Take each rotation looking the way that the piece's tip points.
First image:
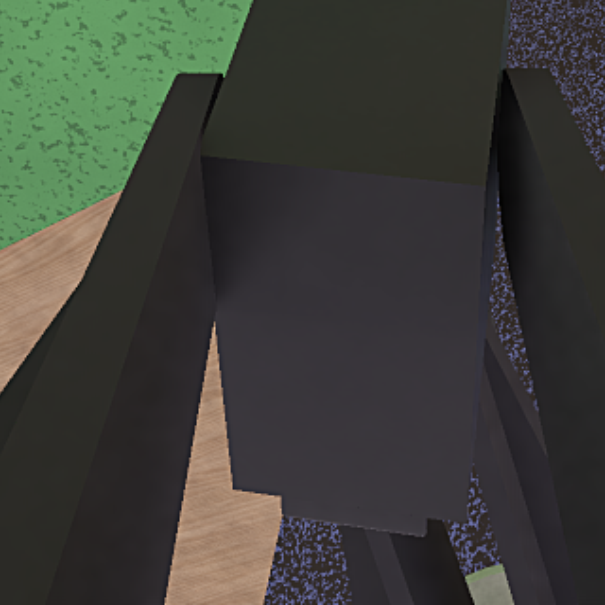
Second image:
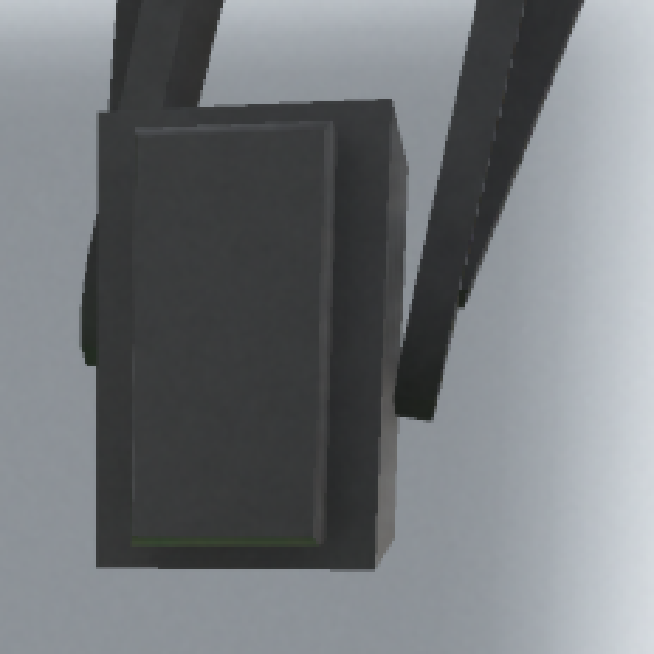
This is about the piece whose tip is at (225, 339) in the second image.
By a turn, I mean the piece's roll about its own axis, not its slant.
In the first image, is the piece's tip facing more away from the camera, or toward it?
Away

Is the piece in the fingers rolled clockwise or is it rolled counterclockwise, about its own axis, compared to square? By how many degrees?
Clockwise, 10 degrees

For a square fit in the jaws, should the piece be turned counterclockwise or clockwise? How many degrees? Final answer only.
Counterclockwise, 10 degrees
